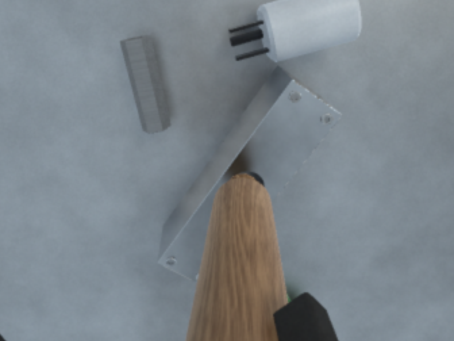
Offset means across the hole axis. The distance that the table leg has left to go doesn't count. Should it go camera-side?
No.
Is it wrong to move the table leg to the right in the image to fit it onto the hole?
No
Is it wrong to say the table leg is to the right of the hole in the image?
Yes
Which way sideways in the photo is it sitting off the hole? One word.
left
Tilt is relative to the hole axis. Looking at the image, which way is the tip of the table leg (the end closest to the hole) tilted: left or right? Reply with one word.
right
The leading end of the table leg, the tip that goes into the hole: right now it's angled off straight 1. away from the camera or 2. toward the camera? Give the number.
1
